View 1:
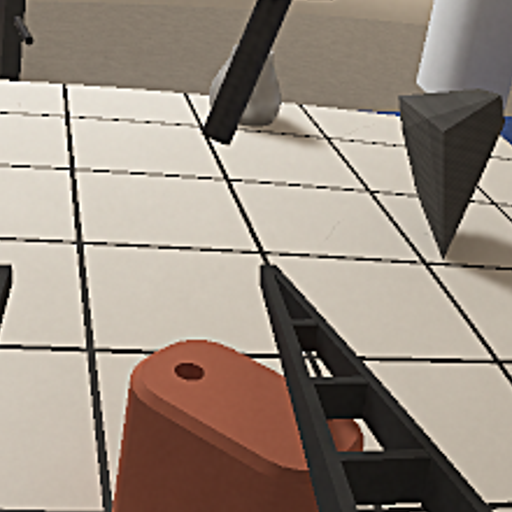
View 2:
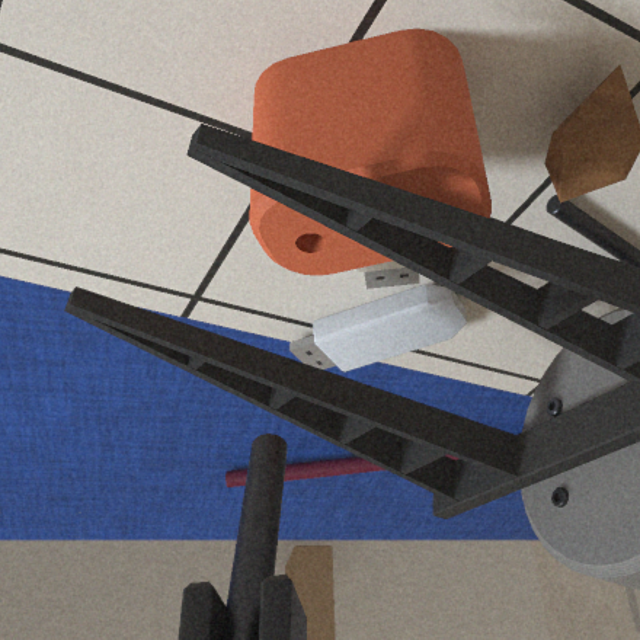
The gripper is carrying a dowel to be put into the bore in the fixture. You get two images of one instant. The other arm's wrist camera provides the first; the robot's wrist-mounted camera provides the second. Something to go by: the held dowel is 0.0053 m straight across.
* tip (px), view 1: [214, 140]
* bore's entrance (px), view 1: [189, 371]
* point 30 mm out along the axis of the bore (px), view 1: [215, 224]
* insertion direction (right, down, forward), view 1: [-0.12, 0.86, 0.50]
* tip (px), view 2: [269, 445]
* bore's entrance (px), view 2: [310, 243]
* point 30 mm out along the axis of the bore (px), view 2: [314, 382]
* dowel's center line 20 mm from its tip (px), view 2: [256, 551]
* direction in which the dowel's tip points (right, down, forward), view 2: [-0.10, -0.53, 0.84]
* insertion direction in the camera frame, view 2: [-0.12, -0.80, 0.59]
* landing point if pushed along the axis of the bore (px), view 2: [272, 234]
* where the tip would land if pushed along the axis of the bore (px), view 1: [180, 349]
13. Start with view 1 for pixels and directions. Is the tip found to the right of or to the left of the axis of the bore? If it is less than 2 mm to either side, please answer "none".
left
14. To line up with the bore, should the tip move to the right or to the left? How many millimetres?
2.4 mm right
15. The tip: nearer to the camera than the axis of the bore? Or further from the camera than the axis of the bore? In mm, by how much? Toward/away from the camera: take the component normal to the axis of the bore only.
6.9 mm further
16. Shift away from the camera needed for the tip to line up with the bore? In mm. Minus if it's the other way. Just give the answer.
-6.9
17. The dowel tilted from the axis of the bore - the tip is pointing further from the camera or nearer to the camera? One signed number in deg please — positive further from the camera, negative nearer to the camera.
-16
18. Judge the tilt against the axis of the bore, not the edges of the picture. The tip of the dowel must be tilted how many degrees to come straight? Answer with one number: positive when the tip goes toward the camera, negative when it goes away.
-16°
